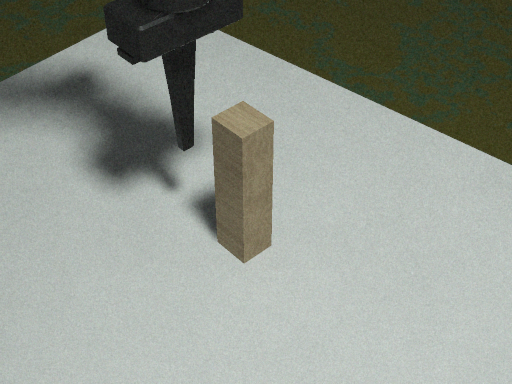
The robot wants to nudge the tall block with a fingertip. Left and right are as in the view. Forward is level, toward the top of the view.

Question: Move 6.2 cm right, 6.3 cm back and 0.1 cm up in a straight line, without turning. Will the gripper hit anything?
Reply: Yes
